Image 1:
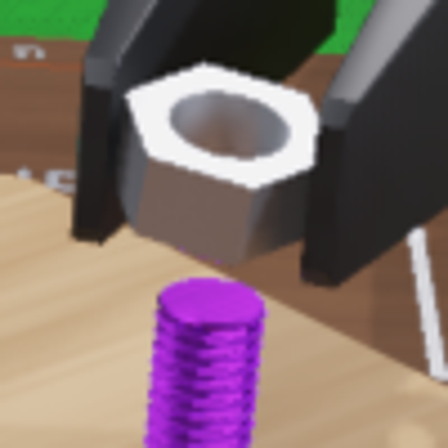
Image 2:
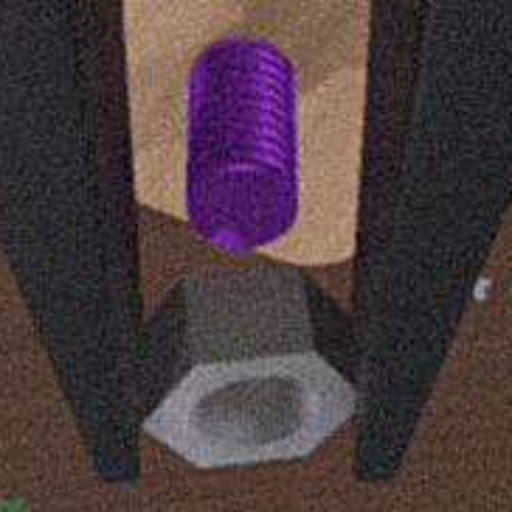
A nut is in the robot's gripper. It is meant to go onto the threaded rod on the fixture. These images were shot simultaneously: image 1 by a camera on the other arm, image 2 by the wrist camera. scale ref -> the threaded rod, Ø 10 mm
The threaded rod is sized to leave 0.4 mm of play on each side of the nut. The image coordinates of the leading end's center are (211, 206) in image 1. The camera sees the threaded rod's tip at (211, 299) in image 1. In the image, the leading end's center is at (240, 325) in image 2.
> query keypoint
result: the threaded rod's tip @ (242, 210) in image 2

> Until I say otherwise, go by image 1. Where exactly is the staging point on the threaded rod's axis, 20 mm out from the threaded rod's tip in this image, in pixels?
(232, 91)
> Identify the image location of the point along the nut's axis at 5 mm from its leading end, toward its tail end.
(221, 158)
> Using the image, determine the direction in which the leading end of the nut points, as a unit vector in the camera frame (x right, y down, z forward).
[-0.09, 0.76, 0.65]
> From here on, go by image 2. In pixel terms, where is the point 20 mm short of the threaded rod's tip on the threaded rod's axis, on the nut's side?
(241, 394)
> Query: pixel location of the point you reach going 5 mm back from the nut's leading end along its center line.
(248, 376)
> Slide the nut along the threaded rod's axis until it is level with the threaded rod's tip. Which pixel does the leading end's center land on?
(240, 235)
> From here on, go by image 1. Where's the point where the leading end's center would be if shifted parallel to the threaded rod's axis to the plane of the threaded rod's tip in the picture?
(200, 312)
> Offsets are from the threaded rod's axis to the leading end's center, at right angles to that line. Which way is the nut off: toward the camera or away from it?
Toward the camera, 2.8 mm.
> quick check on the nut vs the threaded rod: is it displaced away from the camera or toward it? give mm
toward the camera, 2.8 mm
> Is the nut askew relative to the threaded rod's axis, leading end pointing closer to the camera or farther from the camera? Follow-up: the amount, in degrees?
farther, 10 degrees
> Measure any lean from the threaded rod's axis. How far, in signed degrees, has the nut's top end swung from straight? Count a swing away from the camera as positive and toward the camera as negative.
-10°
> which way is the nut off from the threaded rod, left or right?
left
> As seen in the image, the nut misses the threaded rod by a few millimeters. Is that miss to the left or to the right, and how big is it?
To the left, 0.8 mm
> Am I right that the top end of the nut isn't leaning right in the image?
No
